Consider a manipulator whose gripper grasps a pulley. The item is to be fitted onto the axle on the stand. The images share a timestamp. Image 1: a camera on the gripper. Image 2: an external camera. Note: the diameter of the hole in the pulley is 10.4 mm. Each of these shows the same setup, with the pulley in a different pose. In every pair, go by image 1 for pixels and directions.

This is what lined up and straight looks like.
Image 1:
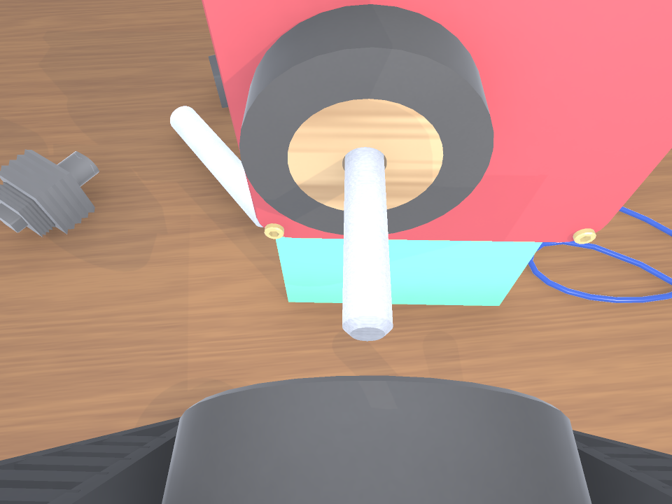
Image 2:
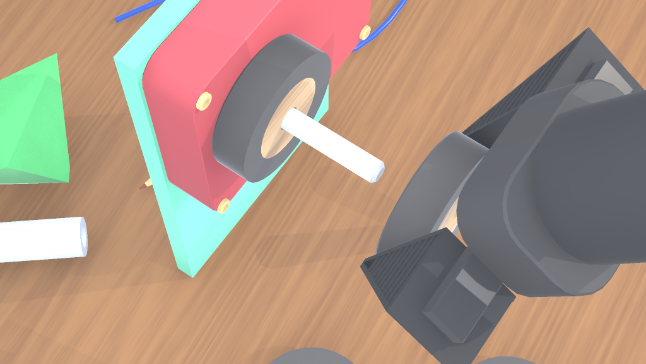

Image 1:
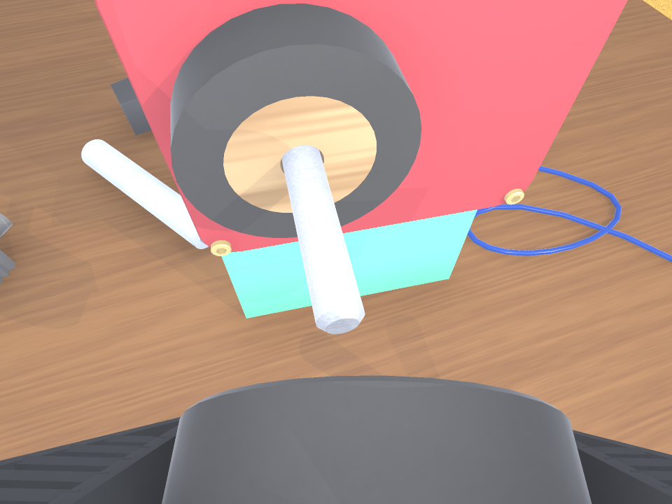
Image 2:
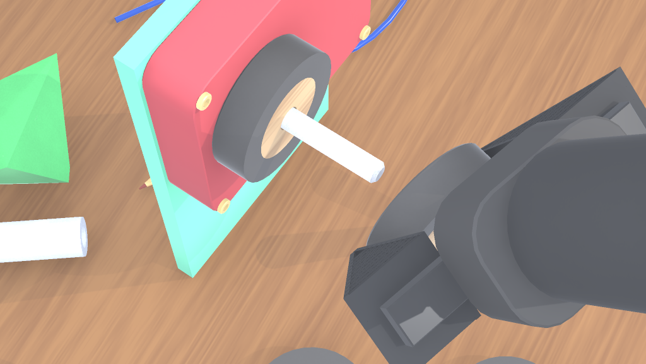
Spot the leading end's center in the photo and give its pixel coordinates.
(369, 431)
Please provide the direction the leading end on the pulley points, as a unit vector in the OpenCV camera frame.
[0.02, -0.83, 0.55]

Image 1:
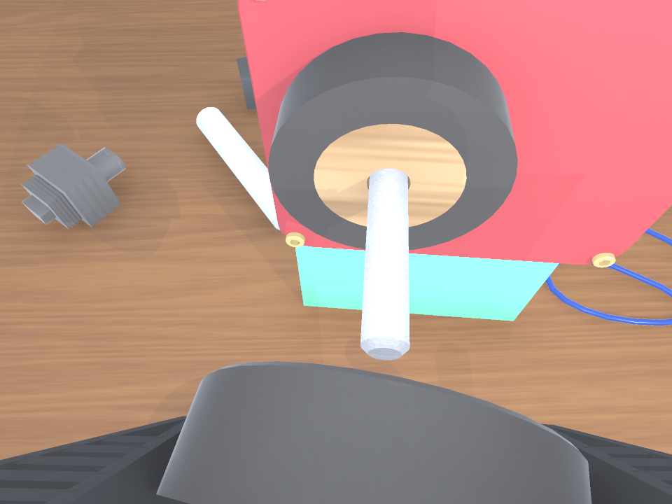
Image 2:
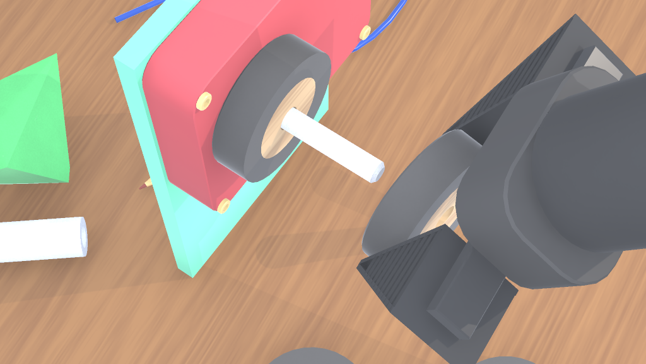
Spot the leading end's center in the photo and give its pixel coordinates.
(379, 432)
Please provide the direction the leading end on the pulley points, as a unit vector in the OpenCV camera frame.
[0.22, -0.81, 0.54]

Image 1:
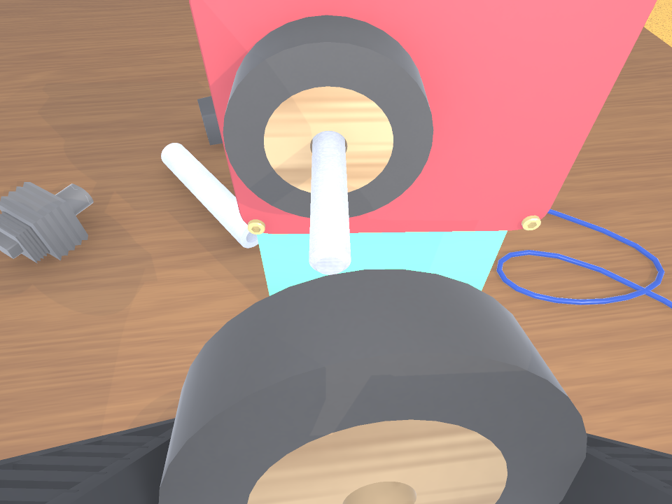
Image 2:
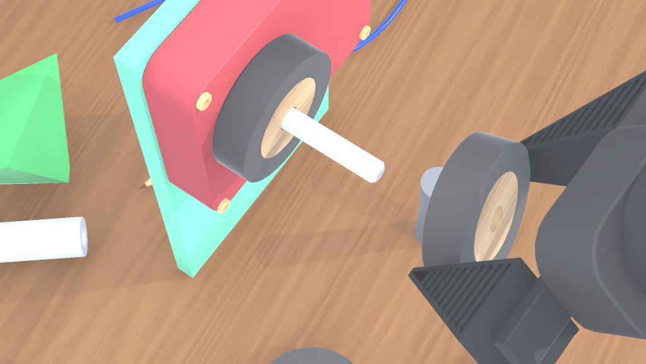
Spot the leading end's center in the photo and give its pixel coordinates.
(361, 407)
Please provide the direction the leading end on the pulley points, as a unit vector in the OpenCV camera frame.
[-0.11, -0.54, 0.83]

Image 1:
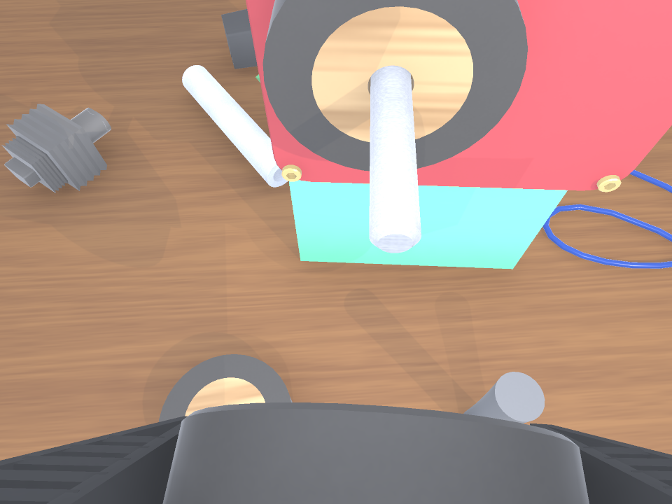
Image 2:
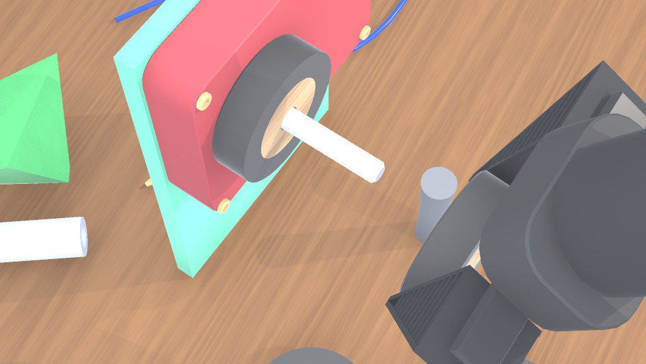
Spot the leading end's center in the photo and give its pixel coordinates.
(372, 437)
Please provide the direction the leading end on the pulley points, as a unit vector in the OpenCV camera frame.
[0.07, -0.87, 0.48]

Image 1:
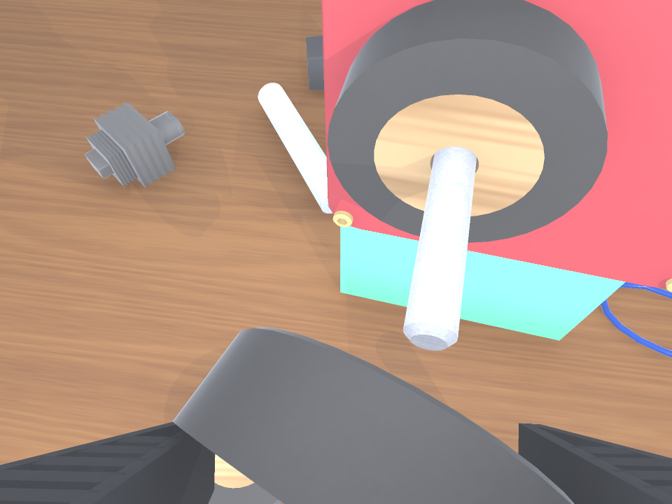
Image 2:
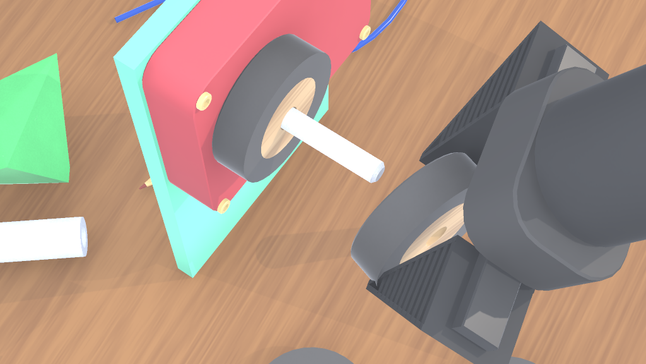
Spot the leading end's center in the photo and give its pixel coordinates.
(390, 435)
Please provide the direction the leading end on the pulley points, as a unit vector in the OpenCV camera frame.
[0.51, -0.73, 0.46]
